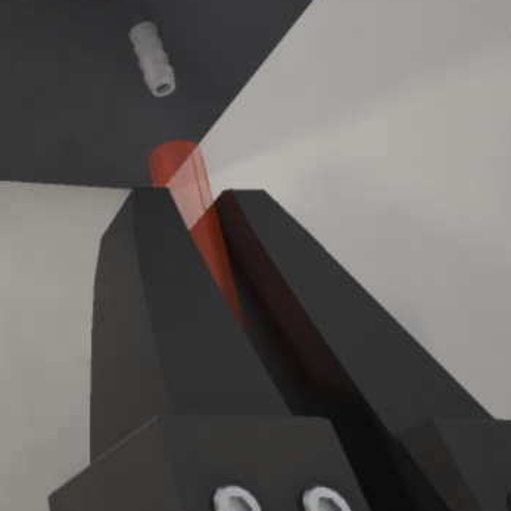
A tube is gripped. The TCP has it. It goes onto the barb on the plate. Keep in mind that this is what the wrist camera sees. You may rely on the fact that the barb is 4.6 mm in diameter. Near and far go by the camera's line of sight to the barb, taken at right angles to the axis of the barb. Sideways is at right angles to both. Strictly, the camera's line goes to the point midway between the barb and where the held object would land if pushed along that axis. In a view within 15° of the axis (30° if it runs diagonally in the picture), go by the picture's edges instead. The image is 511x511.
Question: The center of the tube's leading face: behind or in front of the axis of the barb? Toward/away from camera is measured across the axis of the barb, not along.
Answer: behind

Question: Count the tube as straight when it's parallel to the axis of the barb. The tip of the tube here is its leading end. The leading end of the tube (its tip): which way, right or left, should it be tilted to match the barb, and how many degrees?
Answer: Left, 6°

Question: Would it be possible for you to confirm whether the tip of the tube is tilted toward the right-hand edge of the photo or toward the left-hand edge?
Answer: It is tilted toward the right-hand edge.
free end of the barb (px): [163, 88]
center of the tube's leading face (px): [174, 154]
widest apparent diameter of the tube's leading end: 53 px
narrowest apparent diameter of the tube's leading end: 28 px
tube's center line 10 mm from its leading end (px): [185, 204]
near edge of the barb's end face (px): [161, 82]
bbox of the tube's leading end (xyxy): [148, 139, 201, 168]
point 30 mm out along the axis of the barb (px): [220, 242]
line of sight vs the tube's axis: 54°
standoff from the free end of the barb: 9.3 mm
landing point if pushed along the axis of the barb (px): [160, 113]
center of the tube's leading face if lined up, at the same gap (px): [179, 130]
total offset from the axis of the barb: 6.3 mm
